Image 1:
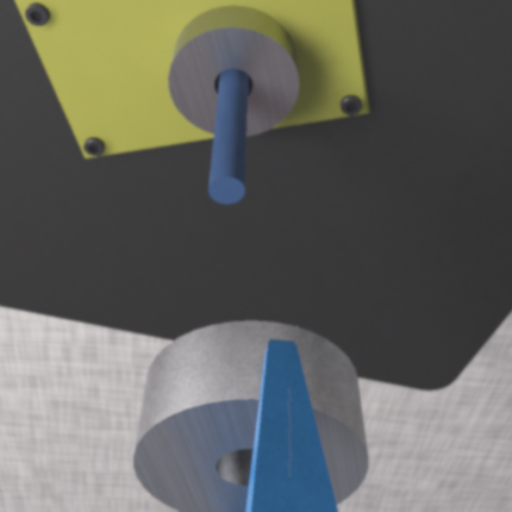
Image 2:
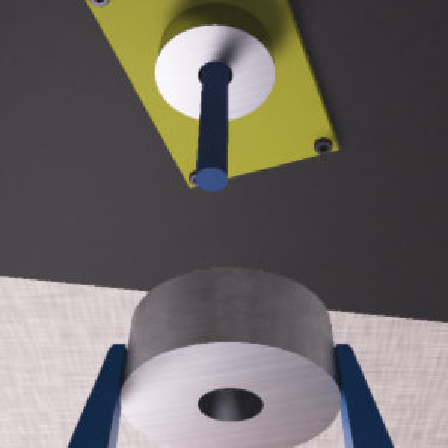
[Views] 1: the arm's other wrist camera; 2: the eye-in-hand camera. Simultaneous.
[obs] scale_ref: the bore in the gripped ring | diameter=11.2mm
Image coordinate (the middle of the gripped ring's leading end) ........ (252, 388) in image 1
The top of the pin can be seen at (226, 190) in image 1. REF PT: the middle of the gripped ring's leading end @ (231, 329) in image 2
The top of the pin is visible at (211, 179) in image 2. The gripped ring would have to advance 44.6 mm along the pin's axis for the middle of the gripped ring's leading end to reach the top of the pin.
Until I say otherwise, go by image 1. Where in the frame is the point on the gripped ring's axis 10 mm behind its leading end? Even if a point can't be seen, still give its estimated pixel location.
(251, 445)
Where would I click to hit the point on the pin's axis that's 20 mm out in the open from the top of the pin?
(222, 257)
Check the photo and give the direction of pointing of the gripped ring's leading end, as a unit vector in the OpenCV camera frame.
[0.00, -0.54, 0.84]
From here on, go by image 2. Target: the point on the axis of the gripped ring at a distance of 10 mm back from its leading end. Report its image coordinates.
(230, 383)
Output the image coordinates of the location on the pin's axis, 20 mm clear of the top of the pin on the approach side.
(209, 245)
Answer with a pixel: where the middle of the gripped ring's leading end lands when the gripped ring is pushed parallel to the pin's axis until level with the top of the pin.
(231, 159)
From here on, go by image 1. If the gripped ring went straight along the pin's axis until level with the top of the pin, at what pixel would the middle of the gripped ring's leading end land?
(254, 209)
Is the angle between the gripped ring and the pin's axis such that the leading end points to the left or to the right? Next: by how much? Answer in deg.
0°
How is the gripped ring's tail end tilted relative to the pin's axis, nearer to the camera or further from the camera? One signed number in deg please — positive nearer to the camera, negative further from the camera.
0
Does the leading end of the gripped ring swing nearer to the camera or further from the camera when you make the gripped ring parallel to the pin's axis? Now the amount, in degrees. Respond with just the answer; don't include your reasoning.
0°
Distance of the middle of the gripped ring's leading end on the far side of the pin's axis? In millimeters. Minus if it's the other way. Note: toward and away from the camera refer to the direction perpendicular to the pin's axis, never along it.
5.6
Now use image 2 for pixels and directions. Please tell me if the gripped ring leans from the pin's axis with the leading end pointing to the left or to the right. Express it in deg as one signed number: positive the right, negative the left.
0
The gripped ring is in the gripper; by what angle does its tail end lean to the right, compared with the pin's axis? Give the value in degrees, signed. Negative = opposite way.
0
